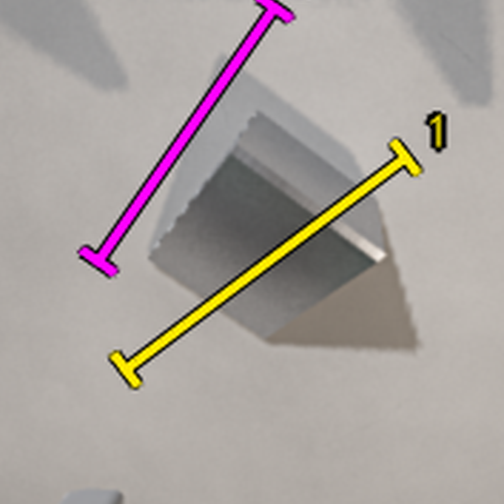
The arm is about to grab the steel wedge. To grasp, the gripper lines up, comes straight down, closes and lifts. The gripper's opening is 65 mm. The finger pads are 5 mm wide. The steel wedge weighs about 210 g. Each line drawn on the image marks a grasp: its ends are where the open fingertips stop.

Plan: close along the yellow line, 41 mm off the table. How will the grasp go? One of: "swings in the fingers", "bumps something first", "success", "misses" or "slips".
misses
